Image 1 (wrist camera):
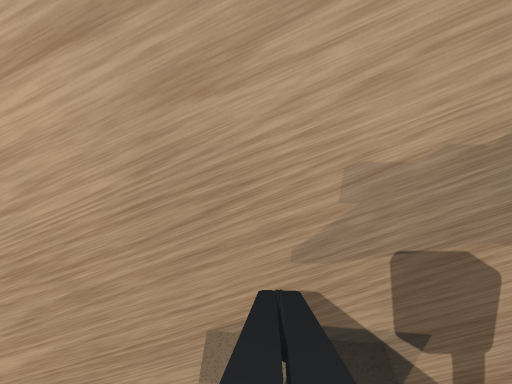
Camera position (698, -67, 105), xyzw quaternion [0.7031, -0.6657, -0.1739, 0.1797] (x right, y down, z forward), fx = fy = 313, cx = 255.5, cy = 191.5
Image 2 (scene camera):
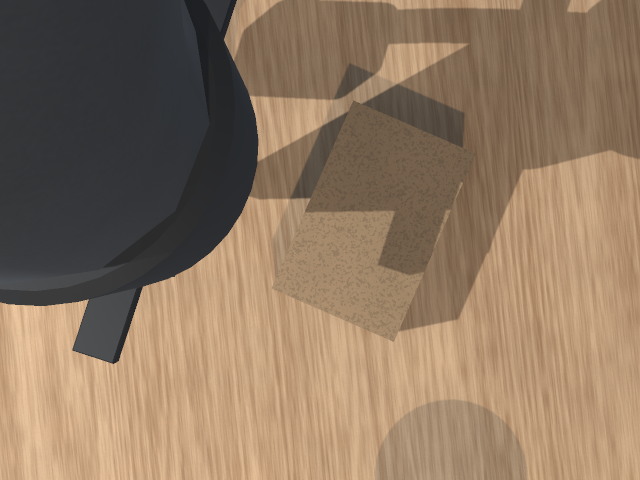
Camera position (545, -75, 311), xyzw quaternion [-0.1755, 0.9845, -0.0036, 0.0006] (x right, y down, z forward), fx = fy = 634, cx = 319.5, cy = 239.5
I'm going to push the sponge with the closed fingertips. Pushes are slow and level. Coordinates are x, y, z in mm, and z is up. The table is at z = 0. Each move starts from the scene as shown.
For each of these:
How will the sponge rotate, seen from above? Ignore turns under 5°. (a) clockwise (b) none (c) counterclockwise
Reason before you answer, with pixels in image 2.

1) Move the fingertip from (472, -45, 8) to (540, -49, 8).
Center of mass: (371, 222)
Path: (442, 355) to (310, 297)
Looking along the push, its line passes 44 mm left of the center of mass.
Pushing on the left turns it clockwise.
Answer: a

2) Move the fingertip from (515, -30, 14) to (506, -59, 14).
Center of mass: (371, 222)
Path: (347, 356) to (385, 304)
Looking along the push, its line passes 29 mm right of the center of mass.
Pushing on the right turns it counterclockwise.
Answer: c

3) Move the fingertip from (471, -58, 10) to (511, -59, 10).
Center of mass: (371, 222)
Path: (453, 332) to (375, 300)
Looking along the push, its line passes 34 mm left of the center of mass.
Pushing on the left turns it clockwise.
Answer: a

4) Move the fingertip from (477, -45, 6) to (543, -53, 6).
Center of mass: (371, 222)
Path: (430, 351) to (306, 288)
Looking along the push, its line passes 42 mm left of the center of mass.
Pushing on the left turns it clockwise.
Answer: a

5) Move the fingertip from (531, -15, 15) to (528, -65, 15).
Center of mass: (371, 222)
Path: (302, 376) to (346, 276)
Looking along the push, its line passes 1 mm left of the center of mass.
That leaves almost no lever to turn it.
Answer: b
